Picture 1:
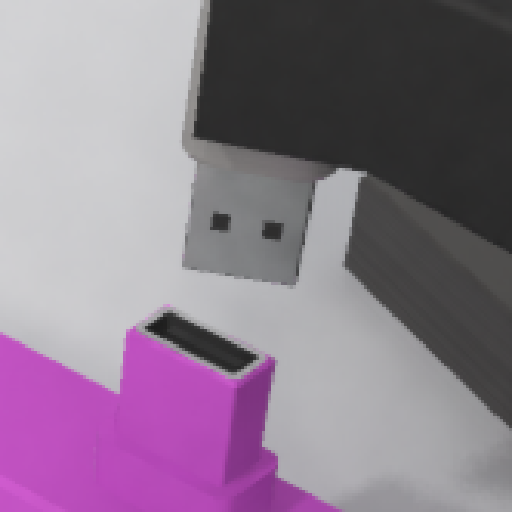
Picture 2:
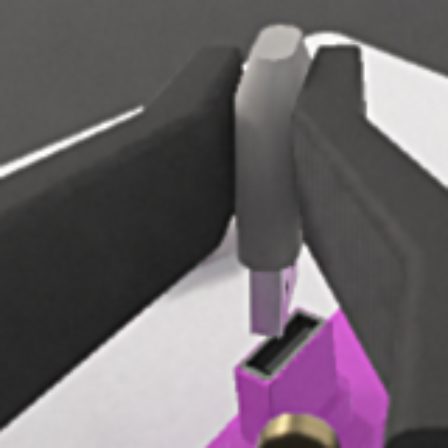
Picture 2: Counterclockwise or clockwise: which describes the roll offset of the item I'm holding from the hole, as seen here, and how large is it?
Counterclockwise, 29°.
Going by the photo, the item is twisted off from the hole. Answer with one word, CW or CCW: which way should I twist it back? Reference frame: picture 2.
CW
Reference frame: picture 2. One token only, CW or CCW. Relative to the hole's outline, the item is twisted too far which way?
CCW
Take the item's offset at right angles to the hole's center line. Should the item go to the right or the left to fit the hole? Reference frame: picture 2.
It should go to the right.
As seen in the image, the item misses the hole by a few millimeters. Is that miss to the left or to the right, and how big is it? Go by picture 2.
To the left, 0.7 mm
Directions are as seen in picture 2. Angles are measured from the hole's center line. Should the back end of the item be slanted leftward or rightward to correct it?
It should be slanted leftward.
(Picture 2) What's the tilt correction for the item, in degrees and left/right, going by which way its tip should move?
5° right
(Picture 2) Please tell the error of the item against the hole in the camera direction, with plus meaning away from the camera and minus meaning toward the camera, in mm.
-2.9 mm
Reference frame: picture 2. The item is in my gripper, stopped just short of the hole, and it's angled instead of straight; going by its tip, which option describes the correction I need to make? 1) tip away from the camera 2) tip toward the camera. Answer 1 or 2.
2
